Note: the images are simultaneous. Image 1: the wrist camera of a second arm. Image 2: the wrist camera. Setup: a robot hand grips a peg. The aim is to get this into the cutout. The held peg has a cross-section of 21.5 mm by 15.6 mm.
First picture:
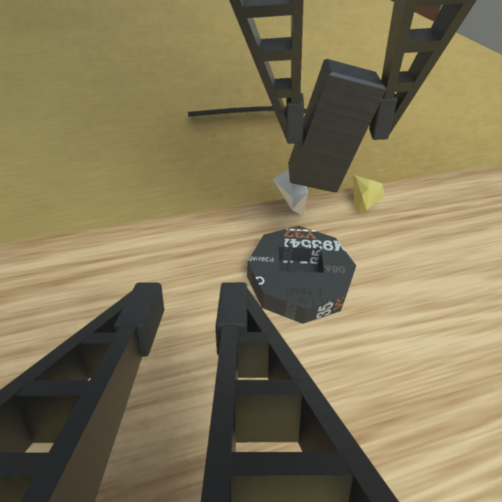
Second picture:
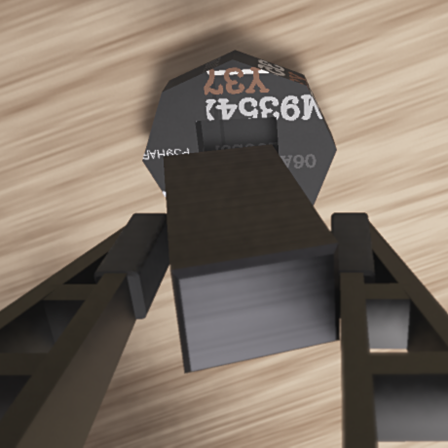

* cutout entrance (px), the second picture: x=238, y=146
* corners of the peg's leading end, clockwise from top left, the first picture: x=289, y=166, x=330, y=175, x=334, y=192, x=291, y=183
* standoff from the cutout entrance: 43.9 mm
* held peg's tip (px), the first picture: x=311, y=179
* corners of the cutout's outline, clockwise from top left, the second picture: x=194, y=120, x=276, y=116, x=279, y=170, x=201, y=175
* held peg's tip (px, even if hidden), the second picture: x=221, y=184
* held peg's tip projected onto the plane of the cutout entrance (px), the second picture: x=233, y=117
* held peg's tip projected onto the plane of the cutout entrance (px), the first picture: x=298, y=246
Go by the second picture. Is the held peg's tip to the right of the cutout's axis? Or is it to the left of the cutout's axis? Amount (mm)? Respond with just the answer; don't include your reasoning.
2.6 mm left
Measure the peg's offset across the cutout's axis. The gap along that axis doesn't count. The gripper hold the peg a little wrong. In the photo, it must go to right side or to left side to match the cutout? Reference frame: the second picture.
Right side
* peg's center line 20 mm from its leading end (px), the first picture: x=327, y=138
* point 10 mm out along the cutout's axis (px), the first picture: x=303, y=245
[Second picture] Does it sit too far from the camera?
No.
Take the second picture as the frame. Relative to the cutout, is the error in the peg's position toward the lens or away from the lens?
Toward the lens
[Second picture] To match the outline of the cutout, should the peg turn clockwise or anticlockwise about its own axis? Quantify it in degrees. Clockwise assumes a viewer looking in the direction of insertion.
1° anticlockwise
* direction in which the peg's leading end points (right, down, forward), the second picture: [-0.30, -0.33, 0.90]
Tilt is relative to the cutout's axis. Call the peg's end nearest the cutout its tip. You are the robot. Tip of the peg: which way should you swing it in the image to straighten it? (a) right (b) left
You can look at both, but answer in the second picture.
a
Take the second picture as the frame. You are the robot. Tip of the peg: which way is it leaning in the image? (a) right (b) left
b
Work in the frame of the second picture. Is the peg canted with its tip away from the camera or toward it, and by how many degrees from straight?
Tip away from the camera, 6°
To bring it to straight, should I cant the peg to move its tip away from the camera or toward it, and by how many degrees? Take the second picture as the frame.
Tip toward the camera, 6°
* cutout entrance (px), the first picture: x=300, y=259
